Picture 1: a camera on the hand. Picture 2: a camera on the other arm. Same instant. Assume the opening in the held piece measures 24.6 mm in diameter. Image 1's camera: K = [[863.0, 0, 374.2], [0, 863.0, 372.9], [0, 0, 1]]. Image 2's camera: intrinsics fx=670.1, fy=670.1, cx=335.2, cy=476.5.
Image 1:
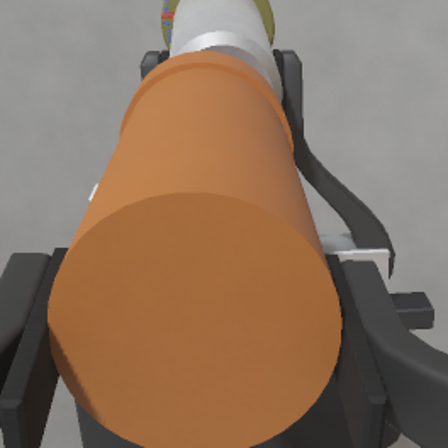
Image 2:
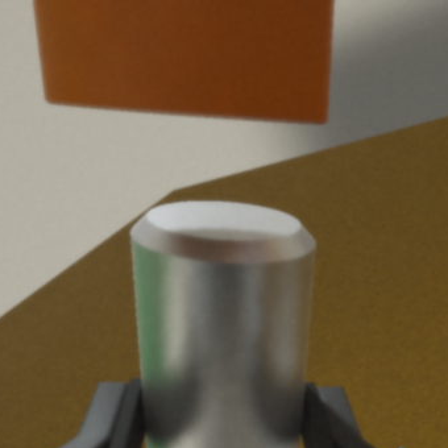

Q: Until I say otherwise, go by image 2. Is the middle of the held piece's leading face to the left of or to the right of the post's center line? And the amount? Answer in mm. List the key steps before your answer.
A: Leading end at [191, 113], post at [225, 219]
Gap along the axis ≈ 11.7 mm
Pushed straight on, it lands at [194, 225]
Its miss has a component of 31.0 px to the left
Scale that way ≈ 8.46 px/mm
Offset = 31.0 / 8.46 = 3.7 mm
Answer: left, 3.7 mm

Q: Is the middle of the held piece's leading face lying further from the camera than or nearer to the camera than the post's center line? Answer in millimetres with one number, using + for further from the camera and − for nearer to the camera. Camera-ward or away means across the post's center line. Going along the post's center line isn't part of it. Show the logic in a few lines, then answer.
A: Image 2: leading end at [191, 113], post at [225, 219]
Image 1: leading end at [208, 133], post at [225, 94]
Let g be the gap along the axis, d the offset away from image 2's camera, and s the offset to the right in image 2
s ≈ -3.7 mm
In image 2 it looks 10.4 mm out along the axis: 0.97 g + 0.23 d = 10.4
In image 1 it looks 6.8 mm out along the axis: 0.25 g - 0.97 d + 0.01 s = 6.8
Solving: g = 11.7 mm, d = -4.0 mm
Answer: -4.0

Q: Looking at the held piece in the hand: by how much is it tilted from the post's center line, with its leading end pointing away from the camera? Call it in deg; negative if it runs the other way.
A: -5

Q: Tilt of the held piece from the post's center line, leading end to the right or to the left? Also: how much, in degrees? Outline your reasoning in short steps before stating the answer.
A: Leading end at [191, 113]
10 mm back along its center line: [188, 1]
If it were straight, that would be at [189, 0]
The difference has a component of 1.1 px to the left
At about 10.27 px/mm, that's 1.1 / 10.27 = 0.1 mm
Its tail end leans asin(0.1 / 10) = 1° that way, so its leading end points to the right
Answer: right, 1 degree

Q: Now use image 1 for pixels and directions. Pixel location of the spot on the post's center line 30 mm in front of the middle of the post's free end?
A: [229, 142]

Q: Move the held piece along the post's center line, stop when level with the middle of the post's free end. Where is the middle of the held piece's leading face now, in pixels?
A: [208, 116]

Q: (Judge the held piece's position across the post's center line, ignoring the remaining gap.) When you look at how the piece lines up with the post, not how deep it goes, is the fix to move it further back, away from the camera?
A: No

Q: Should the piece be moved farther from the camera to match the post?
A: No
